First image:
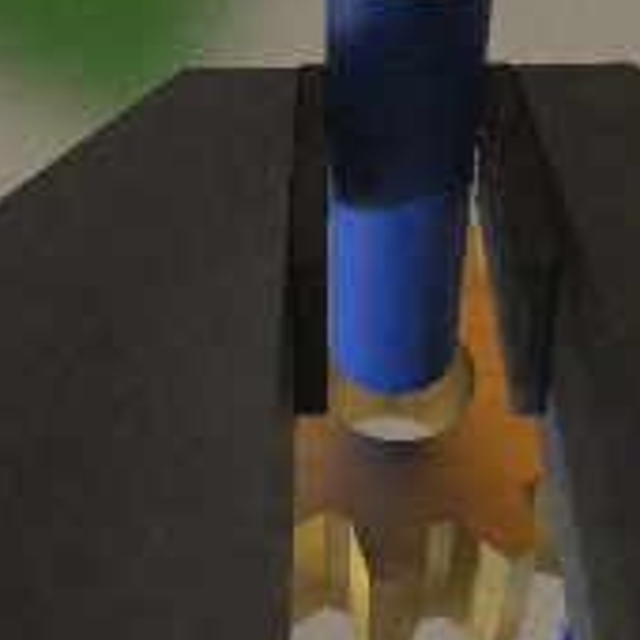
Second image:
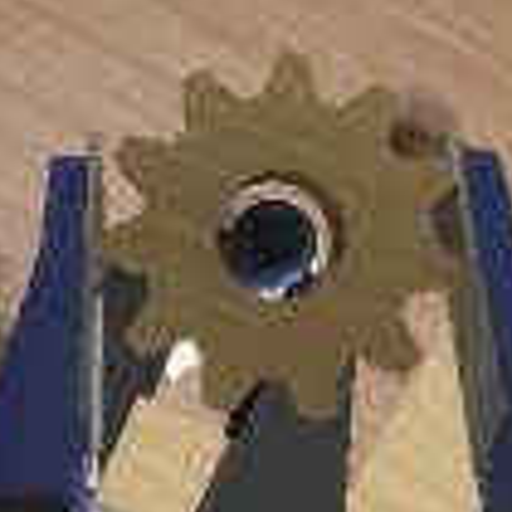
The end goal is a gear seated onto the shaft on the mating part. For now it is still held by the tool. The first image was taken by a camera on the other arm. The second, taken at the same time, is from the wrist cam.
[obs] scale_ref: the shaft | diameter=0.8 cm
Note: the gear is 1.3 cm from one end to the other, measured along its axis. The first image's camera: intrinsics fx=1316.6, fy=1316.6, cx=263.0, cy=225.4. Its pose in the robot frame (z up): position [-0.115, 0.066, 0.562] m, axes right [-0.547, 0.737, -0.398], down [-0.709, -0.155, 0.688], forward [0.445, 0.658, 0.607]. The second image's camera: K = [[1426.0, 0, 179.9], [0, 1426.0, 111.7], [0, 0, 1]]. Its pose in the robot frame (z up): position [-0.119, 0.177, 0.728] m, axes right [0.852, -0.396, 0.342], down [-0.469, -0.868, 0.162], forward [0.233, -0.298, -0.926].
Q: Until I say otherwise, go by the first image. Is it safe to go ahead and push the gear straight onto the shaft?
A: Yes. It's lined up and straight, so push it straight on.
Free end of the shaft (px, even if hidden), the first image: (392, 358)
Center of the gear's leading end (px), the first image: (396, 373)
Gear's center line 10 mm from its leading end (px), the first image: (392, 456)
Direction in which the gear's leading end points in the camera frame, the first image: [-0.04, -0.67, -0.74]
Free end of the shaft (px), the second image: (274, 242)
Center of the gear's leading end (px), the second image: (271, 241)
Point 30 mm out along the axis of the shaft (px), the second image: (301, 222)
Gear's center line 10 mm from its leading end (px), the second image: (279, 236)
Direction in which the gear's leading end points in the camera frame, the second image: [0.00, 0.14, 0.99]
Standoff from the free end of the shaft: 1.4 mm
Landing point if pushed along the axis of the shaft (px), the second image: (270, 242)
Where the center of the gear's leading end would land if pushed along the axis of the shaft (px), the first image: (397, 360)
